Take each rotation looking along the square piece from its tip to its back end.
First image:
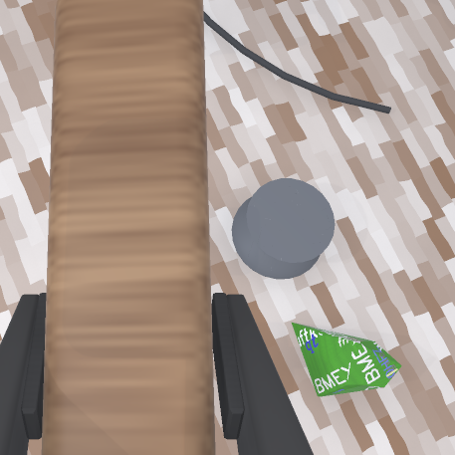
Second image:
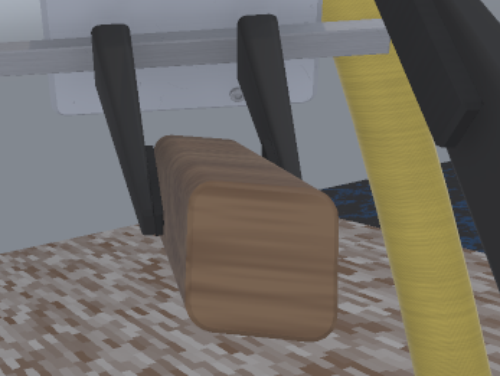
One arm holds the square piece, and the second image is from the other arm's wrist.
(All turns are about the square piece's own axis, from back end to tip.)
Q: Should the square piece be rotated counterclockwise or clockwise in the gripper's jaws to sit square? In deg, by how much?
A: 7.1° counterclockwise
